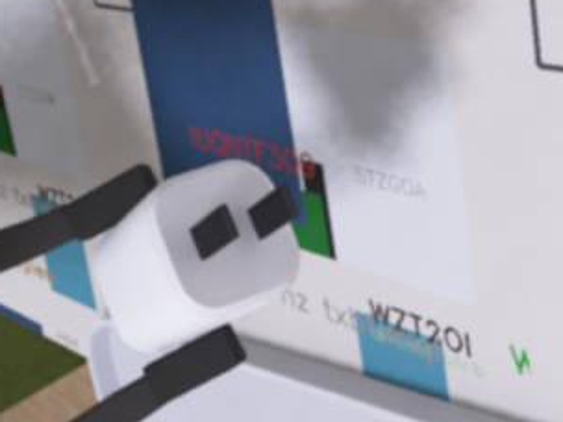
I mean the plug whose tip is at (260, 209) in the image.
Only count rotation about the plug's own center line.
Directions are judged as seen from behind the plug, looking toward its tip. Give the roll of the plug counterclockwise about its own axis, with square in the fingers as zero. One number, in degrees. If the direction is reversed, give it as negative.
7
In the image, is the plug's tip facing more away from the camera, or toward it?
toward
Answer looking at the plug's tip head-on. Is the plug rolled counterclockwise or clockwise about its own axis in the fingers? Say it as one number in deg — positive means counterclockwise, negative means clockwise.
-7
